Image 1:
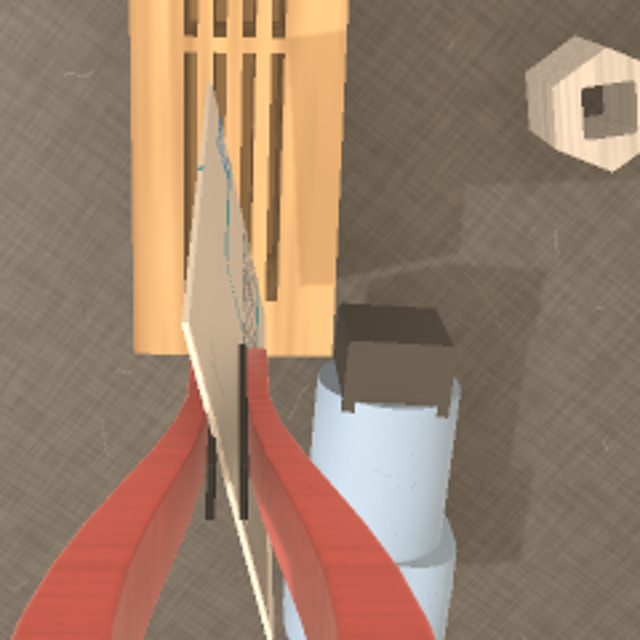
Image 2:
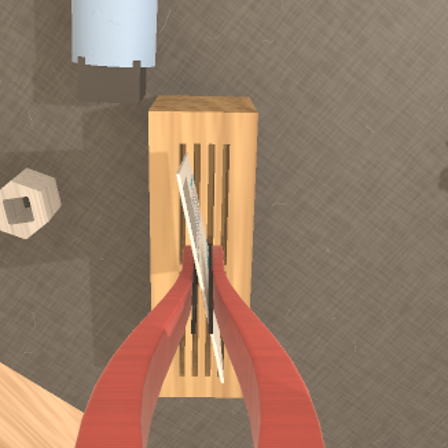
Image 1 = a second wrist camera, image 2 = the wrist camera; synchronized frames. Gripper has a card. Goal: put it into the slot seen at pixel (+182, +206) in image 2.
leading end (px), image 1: (237, 204)
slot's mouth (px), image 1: (274, 181)
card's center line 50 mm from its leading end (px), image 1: (234, 341)
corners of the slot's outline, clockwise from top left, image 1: (271, 53), (284, 53), (277, 301), (264, 300)
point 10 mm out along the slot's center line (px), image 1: (276, 193)
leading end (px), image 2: (200, 217)
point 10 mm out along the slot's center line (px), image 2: (181, 214)
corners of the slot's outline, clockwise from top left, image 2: (179, 143), (186, 143), (185, 264), (179, 264)
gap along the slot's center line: 16.0 mm
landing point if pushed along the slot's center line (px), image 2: (201, 204)
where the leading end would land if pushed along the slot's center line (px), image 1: (237, 184)
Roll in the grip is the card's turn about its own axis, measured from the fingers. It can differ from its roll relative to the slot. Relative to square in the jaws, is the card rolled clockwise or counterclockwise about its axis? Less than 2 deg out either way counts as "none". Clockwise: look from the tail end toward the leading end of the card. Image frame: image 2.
counterclockwise
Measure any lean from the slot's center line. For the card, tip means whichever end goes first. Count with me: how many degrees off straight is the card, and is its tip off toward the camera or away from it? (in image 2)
10 degrees, away from the camera.
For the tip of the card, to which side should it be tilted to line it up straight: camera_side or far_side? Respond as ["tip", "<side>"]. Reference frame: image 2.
["tip", "camera_side"]
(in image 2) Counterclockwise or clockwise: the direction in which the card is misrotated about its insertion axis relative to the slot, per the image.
counterclockwise
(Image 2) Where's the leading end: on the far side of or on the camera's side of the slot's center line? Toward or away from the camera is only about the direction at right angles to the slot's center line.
camera's side
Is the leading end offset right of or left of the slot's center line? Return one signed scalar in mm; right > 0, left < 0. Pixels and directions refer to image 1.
-8.1
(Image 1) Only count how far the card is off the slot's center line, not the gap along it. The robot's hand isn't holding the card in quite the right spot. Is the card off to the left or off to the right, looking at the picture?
It's off to the left.
